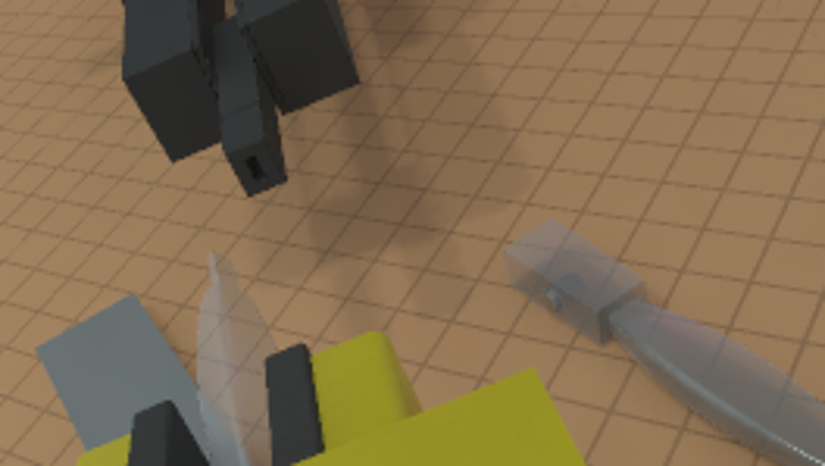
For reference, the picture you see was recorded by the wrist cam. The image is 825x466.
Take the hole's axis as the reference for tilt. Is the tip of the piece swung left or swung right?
It's swung left.
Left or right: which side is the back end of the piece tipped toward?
Right
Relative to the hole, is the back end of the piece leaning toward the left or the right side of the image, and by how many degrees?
Toward the right side, 4 degrees
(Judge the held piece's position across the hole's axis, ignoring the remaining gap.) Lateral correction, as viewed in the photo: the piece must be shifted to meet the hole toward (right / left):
Right
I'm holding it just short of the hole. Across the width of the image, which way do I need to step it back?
To the right.
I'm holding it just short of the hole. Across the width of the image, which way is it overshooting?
To the left.
